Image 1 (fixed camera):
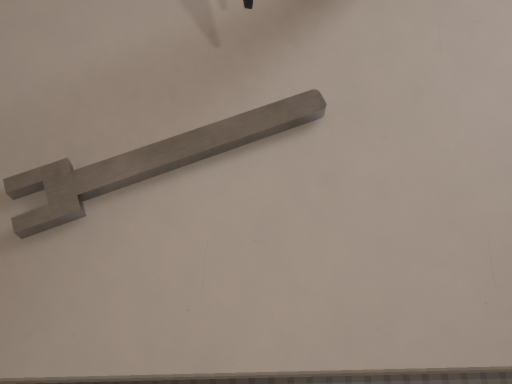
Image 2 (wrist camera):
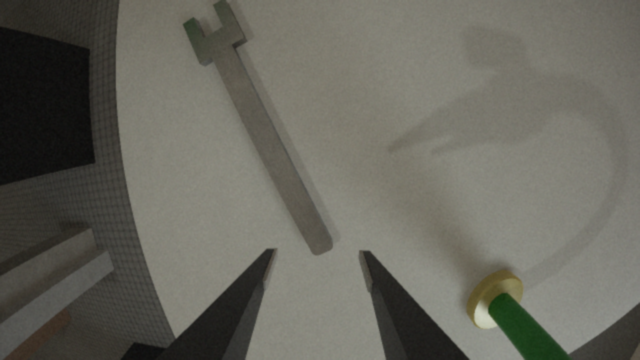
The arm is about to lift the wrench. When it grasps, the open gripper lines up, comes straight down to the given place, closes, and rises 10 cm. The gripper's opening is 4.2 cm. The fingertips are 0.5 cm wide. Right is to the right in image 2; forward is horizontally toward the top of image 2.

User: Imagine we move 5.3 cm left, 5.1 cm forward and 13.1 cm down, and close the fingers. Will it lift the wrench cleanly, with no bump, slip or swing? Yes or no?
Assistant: No

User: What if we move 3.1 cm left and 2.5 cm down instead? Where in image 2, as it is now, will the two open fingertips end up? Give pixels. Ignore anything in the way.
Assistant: (235, 233) and (302, 236)

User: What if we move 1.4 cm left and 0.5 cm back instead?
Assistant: (252, 259) and (331, 262)

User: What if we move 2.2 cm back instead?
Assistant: (280, 288) and (356, 289)

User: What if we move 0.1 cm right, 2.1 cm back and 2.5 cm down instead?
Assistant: (287, 264) and (353, 265)

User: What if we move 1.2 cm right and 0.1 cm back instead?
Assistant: (301, 253) and (381, 254)

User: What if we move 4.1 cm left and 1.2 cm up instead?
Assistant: (196, 257) and (276, 264)

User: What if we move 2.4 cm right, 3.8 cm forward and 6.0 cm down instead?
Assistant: (323, 165) and (382, 166)

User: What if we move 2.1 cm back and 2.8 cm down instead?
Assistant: (286, 262) and (351, 264)
